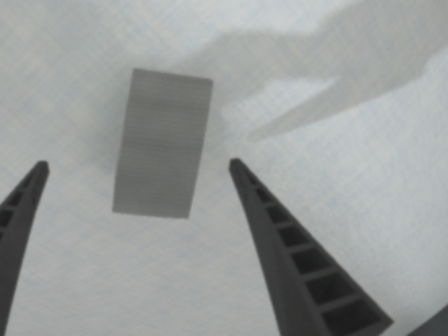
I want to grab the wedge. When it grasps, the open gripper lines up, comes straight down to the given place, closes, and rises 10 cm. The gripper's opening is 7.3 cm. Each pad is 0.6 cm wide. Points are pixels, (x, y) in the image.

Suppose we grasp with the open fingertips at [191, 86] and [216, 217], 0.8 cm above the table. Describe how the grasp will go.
It slips out of the fingers as they lift.
